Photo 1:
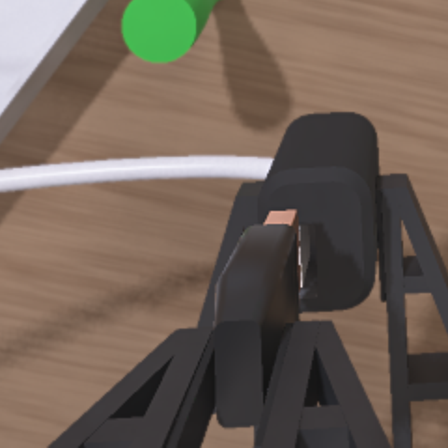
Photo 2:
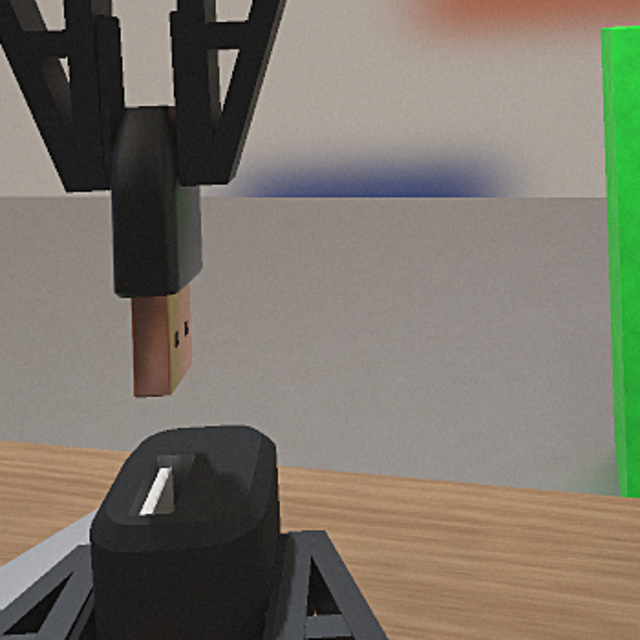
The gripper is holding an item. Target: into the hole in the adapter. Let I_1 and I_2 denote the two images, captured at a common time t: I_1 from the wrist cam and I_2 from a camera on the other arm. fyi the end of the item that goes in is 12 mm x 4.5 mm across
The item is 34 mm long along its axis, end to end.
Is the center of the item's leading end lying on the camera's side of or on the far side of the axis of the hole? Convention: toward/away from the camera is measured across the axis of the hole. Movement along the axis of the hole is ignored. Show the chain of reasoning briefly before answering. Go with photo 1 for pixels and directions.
Photo 1: tip at (285, 249), hole at (301, 261)
Photo 2: tip at (164, 381), hole at (163, 482)
Let g be the gap along the axis, d the offset away from photo 1's camera, and s the offset to the right in photo 1
s ≈ -3.1 mm
In photo 1 it looks -1.1 mm out along the axis: 0.48 g + 0.88 d + 0.02 s = -1.1
In photo 2 it looks 11.3 mm out along the axis: 0.88 g - 0.39 d - 0.26 s = 11.3
Solving: g = 9.2 mm, d = -6.2 mm
Final answer: Camera's side

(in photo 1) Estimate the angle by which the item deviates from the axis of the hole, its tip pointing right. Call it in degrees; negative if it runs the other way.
1

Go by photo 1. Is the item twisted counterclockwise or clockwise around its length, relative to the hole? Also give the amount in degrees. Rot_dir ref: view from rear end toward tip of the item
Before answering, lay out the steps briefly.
Across its tip, its midline runs from (270, 250) to (299, 248)
Matched to the hole, that would run from (270, 250) to (299, 248)
So it's rolled about 0°
Final answer: 0 degrees

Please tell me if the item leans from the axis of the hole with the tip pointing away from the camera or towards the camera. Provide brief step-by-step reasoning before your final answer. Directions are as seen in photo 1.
If it were straight, the item would be seen about 28° from end-on
It's seen about 23° from end-on
Its rear end leans 28 - 23 = 5° towards the camera, so its tip points away from the camera
Final answer: Away

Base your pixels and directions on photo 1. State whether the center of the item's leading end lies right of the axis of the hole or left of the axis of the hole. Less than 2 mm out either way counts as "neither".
Left

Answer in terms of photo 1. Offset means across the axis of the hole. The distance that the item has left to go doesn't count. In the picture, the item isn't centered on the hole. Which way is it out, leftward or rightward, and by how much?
Leftward, 3.1 mm
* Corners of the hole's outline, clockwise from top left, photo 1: (284, 225), (314, 224), (318, 297), (288, 299)
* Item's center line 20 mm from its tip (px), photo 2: (159, 219)
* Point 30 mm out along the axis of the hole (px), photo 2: (147, 226)
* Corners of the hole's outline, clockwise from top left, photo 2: (155, 456), (196, 453), (173, 513), (126, 516)
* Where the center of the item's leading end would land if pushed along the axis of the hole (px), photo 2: (169, 452)
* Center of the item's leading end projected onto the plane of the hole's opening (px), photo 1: (293, 221)

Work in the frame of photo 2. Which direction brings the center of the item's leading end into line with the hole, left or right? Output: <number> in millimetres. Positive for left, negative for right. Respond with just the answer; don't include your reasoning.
0.9

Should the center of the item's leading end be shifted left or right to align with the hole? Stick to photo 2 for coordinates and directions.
Left
